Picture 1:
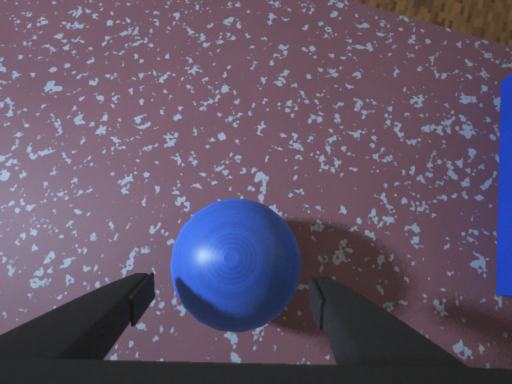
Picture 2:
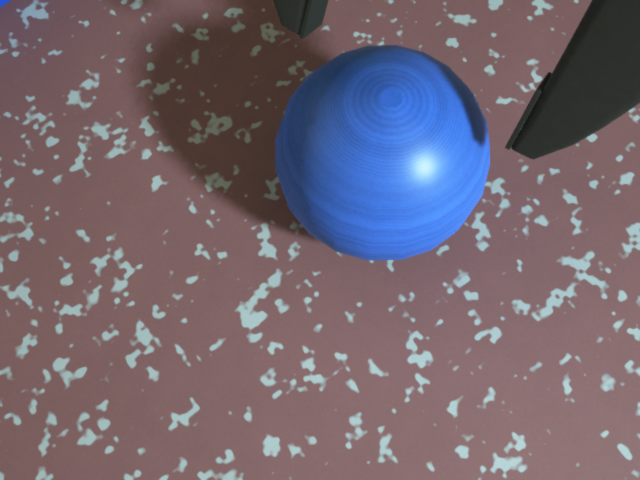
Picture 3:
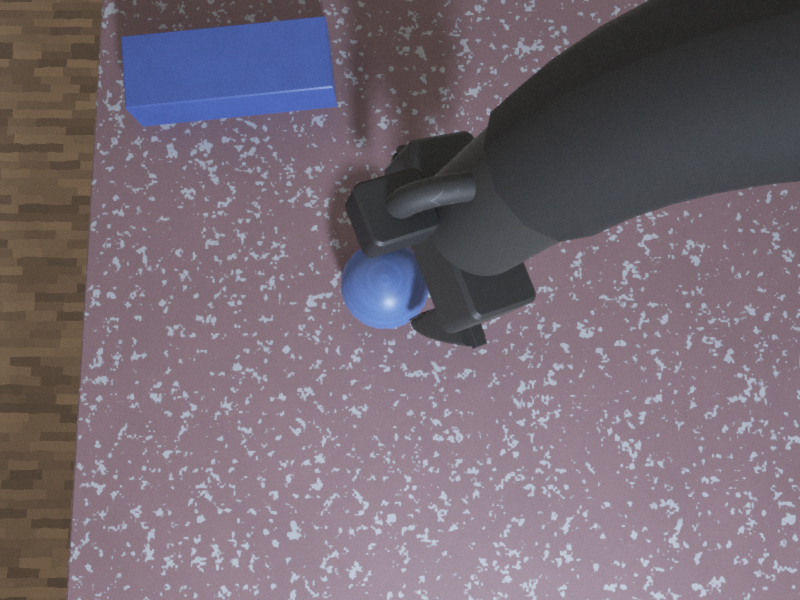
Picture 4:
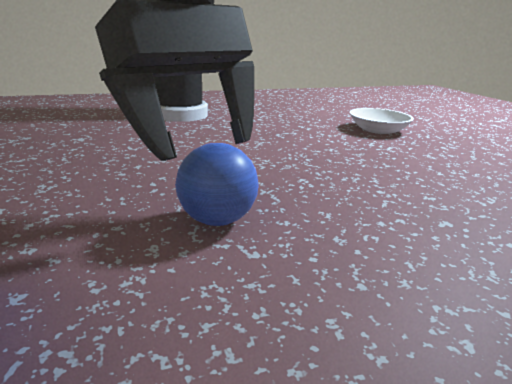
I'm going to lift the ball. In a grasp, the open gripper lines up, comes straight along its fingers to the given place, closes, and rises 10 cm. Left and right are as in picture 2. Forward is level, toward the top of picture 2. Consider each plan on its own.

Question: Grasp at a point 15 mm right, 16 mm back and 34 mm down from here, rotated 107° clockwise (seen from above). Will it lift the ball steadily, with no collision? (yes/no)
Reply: no

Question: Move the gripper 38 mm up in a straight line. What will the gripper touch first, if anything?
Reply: Nothing

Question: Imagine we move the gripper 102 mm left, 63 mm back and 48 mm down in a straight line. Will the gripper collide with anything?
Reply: Yes.

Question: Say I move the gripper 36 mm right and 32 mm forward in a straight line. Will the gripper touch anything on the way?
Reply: No.

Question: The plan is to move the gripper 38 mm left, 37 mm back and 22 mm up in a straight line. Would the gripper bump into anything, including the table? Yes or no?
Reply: No
